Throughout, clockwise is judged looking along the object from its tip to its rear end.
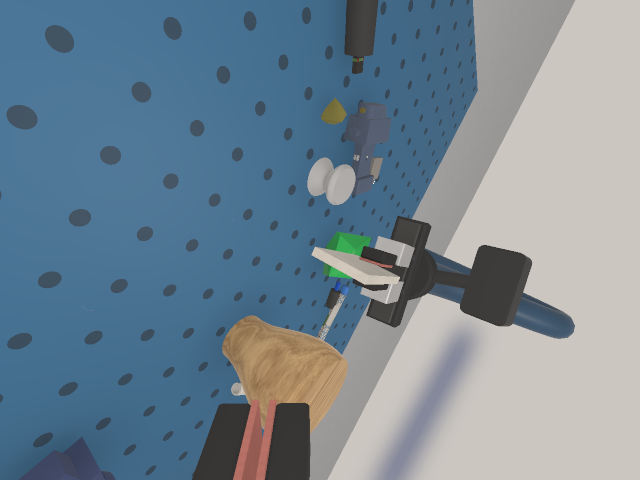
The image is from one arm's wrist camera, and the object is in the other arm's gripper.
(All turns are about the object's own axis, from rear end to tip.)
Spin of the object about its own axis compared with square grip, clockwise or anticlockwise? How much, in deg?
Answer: Clockwise, 7.9 deg
